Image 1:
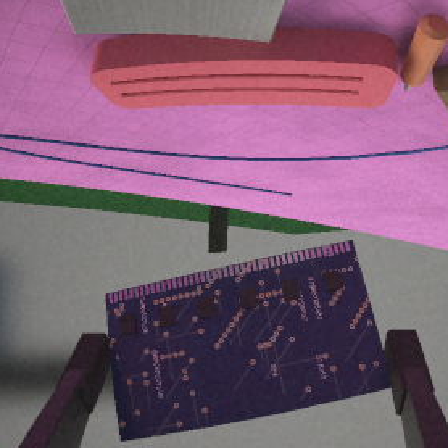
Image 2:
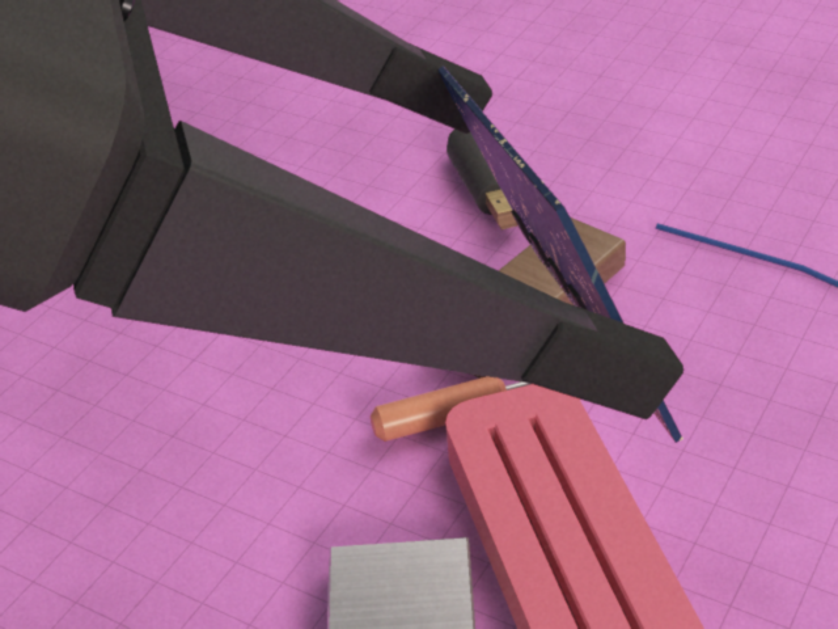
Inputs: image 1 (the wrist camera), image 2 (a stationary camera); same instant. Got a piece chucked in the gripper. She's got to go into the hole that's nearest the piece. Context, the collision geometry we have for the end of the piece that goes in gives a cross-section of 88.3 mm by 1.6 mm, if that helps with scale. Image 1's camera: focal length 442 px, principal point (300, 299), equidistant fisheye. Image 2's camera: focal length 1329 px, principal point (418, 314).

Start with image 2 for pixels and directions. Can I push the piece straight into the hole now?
No. Swing the piece's tail end 24 degrees right and 5 degrees closer to the camera, pivoting on its leading end. Then guide it straight in.
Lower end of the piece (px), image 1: (225, 267)
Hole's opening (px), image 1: (235, 89)
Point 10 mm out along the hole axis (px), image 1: (233, 114)
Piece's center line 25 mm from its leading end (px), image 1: (237, 337)
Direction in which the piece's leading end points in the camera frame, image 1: [-0.21, -0.92, 0.32]
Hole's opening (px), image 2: (593, 540)
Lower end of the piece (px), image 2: (599, 333)
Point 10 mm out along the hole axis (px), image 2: (593, 512)
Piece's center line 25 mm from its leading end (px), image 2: (549, 238)
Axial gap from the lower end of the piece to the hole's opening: 64.6 mm
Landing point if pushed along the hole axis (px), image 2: (593, 540)
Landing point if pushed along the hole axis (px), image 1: (235, 89)
